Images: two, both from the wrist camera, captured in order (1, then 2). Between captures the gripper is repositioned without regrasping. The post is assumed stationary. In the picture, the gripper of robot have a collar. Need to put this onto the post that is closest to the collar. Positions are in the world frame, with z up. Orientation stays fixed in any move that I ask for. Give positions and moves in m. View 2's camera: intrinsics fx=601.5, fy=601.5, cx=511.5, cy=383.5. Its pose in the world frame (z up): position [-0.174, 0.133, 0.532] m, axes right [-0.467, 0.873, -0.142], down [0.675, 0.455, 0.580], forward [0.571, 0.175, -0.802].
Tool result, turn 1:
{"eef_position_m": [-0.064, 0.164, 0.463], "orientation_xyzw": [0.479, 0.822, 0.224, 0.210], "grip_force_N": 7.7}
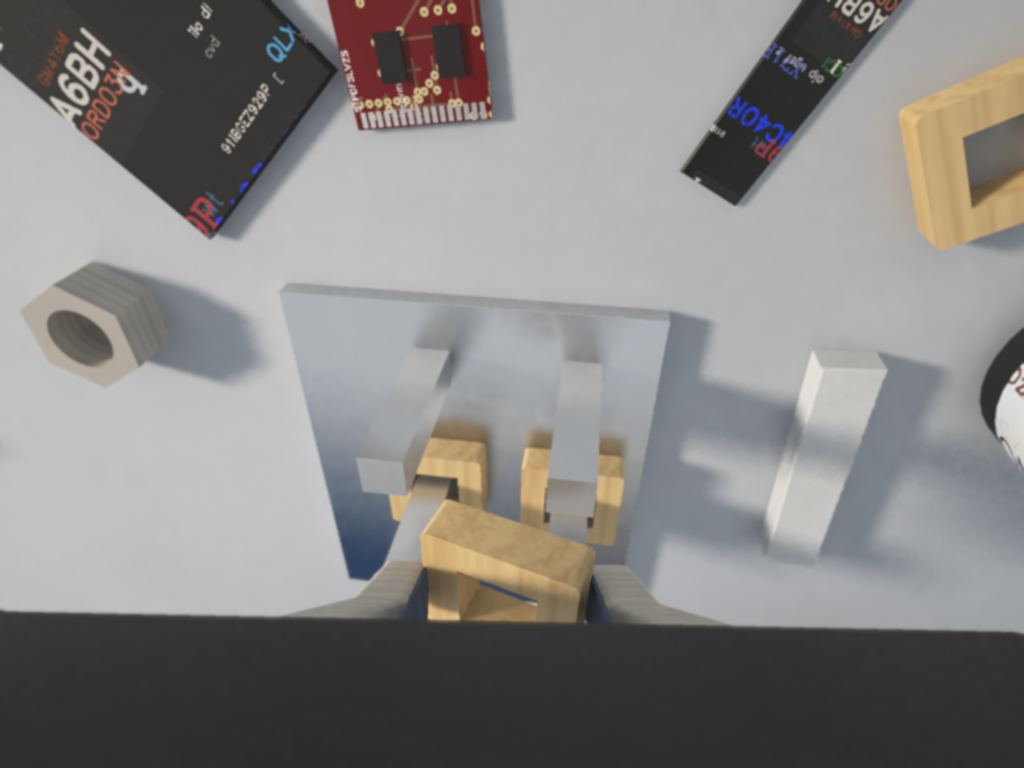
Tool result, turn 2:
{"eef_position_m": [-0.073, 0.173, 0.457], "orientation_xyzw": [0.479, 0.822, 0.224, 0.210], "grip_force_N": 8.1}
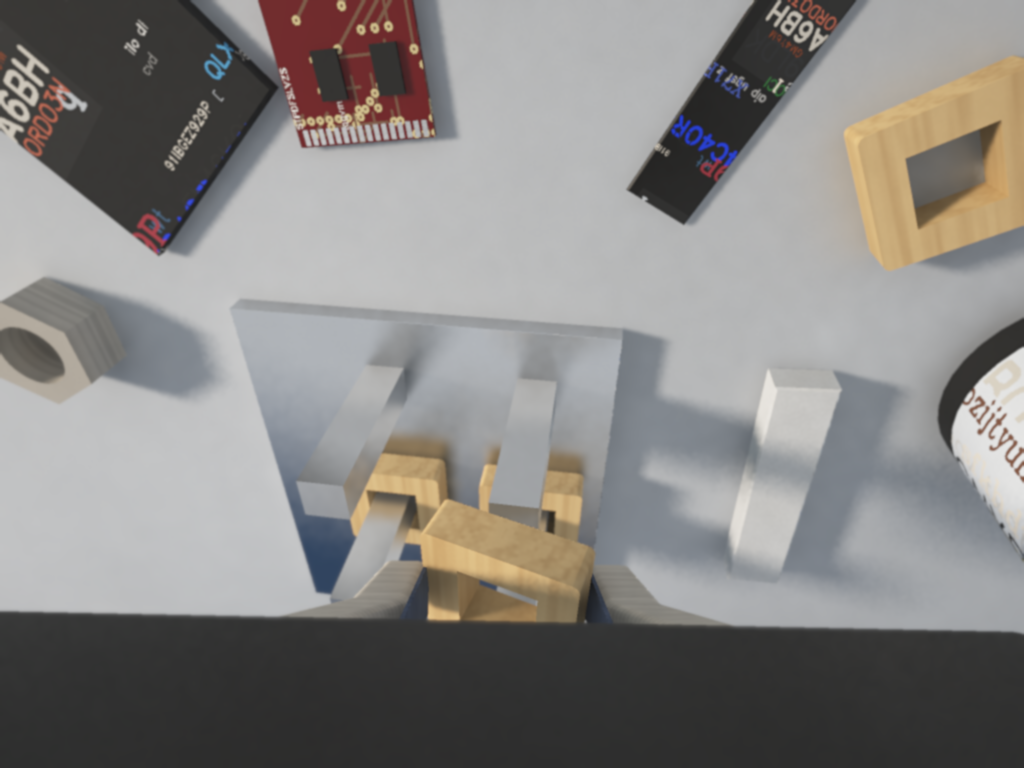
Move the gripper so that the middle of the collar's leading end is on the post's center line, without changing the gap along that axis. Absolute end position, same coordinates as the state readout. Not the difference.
[-0.072, 0.171, 0.457]
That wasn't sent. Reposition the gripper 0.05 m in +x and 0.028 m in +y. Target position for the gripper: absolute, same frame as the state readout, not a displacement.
[-0.023, 0.201, 0.457]
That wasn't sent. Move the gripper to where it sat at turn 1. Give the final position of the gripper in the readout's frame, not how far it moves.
[-0.064, 0.164, 0.463]
